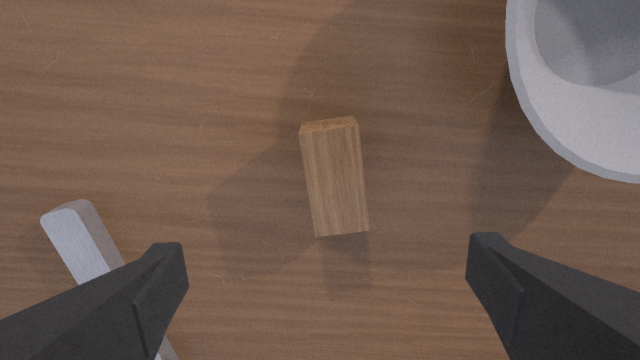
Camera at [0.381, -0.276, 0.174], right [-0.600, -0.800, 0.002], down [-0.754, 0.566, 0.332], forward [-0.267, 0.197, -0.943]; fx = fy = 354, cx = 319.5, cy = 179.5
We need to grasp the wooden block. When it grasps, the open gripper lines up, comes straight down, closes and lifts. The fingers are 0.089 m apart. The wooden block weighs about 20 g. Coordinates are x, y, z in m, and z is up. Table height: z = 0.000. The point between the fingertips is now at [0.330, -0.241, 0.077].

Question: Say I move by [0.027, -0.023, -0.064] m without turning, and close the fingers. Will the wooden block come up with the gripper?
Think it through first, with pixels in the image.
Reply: Open fingertips: [230, 119] and [426, 112]
Their height above the table: 0.013 m
Way in: clear.
The fingers overlap it by 0.014 m from their tips.
Width at the pads: 0.025 m
Once gripped, the pads press on it head-on.
Weight: about 20 g
Center of mass: [334, 175], 0.024 m horizontally from the middle of where it's gripped
The pads can hold that.
Answer: Yes
